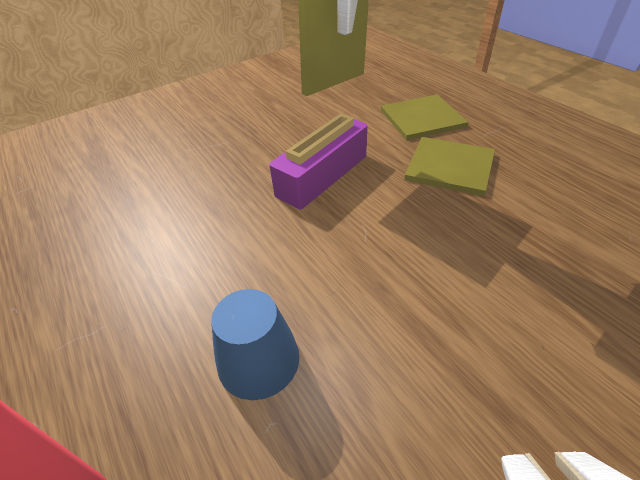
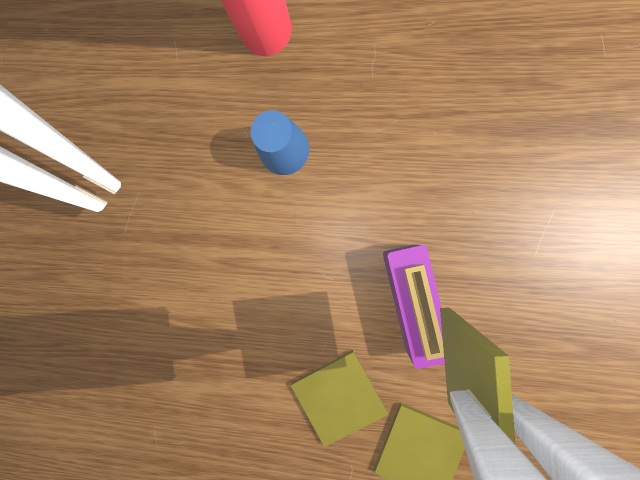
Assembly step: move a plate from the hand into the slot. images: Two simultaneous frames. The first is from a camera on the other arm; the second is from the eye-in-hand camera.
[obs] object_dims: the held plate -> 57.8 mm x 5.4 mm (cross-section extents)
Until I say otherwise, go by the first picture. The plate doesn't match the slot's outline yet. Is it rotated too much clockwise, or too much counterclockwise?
It's rotated too much clockwise.

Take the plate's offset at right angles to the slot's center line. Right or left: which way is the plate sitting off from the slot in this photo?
right

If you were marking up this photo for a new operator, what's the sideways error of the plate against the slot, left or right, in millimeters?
Right, 10.8 mm

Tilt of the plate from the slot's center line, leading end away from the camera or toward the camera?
Toward

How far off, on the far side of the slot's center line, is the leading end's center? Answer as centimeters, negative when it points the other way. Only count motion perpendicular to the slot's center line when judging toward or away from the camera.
+1.41

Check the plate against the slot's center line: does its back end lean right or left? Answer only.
Right

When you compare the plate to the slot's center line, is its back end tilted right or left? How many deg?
Right, 2°
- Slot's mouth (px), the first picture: (321, 133)
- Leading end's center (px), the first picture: (334, 83)
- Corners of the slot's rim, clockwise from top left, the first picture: (292, 150), (341, 116), (348, 118), (299, 153)
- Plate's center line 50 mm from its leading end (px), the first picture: (335, 6)
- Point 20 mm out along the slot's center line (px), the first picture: (320, 109)
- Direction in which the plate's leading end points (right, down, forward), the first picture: [0.01, 0.74, 0.68]
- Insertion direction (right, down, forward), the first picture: [0.05, 0.70, 0.71]
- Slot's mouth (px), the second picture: (425, 312)
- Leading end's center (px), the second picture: (448, 355)
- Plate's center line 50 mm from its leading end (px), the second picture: (492, 411)
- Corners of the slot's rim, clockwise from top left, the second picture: (411, 272), (420, 270), (440, 352), (431, 354)
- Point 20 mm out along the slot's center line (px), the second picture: (434, 320)
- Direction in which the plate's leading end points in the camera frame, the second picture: [0.08, -0.07, 0.99]
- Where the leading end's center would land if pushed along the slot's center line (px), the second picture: (432, 337)
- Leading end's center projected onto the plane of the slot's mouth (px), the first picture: (335, 123)

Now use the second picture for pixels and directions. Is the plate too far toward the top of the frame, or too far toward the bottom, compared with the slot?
Too far toward the bottom

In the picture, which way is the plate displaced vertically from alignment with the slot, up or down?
Down

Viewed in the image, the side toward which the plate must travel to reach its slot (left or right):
Left
